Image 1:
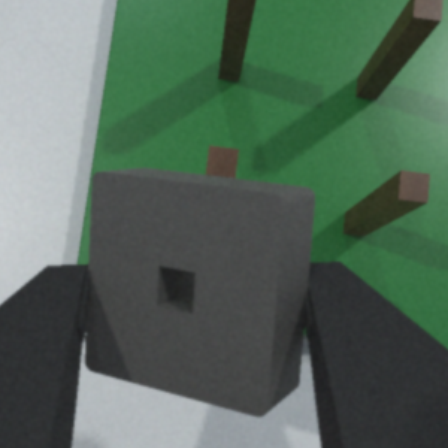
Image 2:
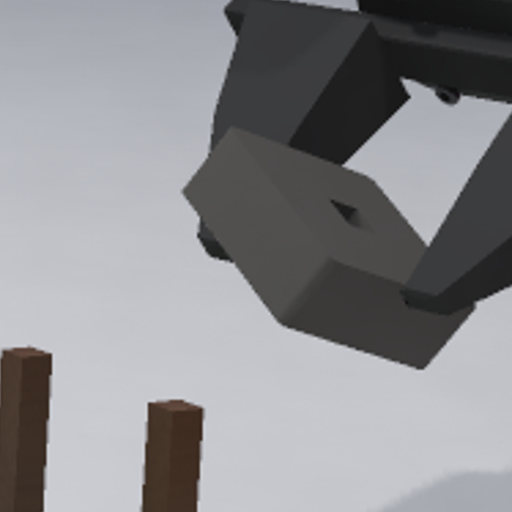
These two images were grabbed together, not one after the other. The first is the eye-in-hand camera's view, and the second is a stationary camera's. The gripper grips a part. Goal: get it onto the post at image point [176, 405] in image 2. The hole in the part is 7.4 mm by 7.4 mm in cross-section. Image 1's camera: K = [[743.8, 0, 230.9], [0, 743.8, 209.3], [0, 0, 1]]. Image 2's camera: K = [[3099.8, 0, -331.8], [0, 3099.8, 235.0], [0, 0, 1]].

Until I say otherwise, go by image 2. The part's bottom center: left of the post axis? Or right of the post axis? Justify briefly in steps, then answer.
Bottom at (301, 280), post at (176, 405)
Gap along the axis ≈ 20.0 mm
Pushed straight on, it lands at (293, 390)
Its miss has a component of 116.1 px right
Scale that way ≈ 5.8 px/mm
Offset = 116.1 / 5.8 = 20.0 mm
Answer: right
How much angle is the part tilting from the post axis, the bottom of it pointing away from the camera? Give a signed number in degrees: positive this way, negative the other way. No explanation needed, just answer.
11
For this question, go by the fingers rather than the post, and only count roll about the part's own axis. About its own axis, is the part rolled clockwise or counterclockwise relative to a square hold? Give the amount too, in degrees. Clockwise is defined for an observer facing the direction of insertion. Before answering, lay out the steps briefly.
Across its bottom, its midline runs from (251, 214) to (354, 350)
Square in the fingers, that would run from (245, 212) to (360, 351)
So it's rolled about 5° clockwise
Answer: clockwise, 5°
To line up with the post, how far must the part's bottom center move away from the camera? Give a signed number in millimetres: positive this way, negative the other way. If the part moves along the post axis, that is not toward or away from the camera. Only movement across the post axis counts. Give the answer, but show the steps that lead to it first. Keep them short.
Image 2: bottom at (301, 280), post at (176, 405)
Image 1: bottom at (215, 274), post at (222, 161)
Let g be the gap along the axis, d the offset away from image 2's camera, and s the offset to the right in image 2
s ≈ 20.0 mm
In image 2 it looks 23.6 mm out along the axis: 0.97 g + 0.23 d = 23.6
In image 1 it looks 3.2 mm across the axis (right is positive): 0.81 d - 0.58 s = 3.2
Solving: g = 20.0 mm, d = 18.3 mm
Answer: -18.3
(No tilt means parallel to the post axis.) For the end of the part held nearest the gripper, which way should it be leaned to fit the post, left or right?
left
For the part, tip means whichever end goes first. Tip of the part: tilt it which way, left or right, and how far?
32° to the right
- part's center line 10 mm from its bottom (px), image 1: (189, 284)
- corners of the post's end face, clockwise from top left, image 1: (209, 145), (238, 149), (235, 178), (205, 174)
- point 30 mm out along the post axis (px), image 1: (229, 125)
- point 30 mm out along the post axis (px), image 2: (187, 235)
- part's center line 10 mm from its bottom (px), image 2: (336, 237)
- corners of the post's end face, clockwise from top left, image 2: (148, 402), (179, 399), (204, 408), (172, 411)
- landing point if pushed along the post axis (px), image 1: (212, 281)
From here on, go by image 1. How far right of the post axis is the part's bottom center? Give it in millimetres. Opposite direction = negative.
-2.2
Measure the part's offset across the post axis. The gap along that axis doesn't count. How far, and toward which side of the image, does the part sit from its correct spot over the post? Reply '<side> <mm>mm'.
left 2.2mm
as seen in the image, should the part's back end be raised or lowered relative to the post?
it should be raised.
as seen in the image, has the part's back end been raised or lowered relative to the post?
it's been lowered.
